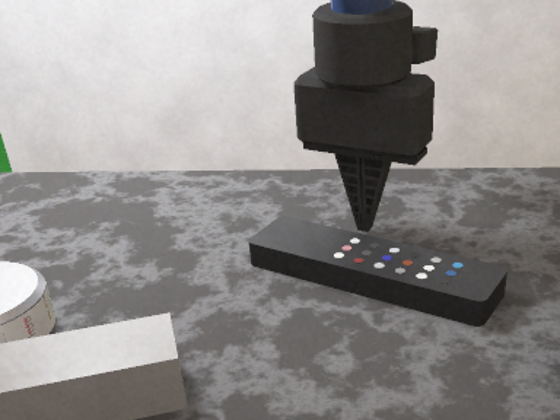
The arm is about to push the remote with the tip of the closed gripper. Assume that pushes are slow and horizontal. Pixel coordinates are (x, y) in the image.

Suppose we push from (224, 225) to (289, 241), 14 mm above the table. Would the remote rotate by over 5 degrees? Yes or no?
No
